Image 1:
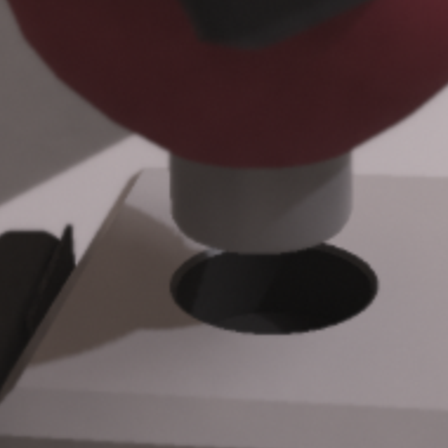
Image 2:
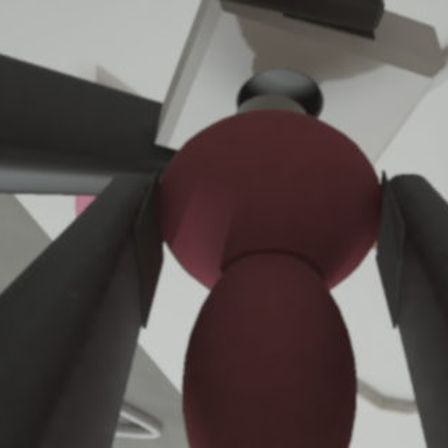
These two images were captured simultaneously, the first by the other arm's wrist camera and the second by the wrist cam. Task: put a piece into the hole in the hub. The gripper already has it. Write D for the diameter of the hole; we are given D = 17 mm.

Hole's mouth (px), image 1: (274, 281)
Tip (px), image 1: (261, 216)
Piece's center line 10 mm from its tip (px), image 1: (260, 101)
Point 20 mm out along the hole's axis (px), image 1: (272, 60)
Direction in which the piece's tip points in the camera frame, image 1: [0.00, 0.94, 0.33]
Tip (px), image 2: (270, 122)
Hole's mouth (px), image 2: (280, 103)
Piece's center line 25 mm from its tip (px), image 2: (270, 224)
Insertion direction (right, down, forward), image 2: [-0.01, -0.68, 0.73]
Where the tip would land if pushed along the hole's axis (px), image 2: (270, 97)
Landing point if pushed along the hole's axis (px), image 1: (262, 294)

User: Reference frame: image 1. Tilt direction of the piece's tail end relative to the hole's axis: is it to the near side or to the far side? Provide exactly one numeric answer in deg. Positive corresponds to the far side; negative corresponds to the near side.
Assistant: 0

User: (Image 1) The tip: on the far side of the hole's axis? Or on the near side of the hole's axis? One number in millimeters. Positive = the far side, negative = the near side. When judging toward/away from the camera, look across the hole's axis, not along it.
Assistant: -2.3

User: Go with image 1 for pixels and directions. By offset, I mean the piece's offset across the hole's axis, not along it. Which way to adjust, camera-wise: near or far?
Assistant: Far.

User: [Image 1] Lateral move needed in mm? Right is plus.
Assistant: 1.0 mm

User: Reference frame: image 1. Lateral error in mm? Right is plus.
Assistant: -1.0 mm
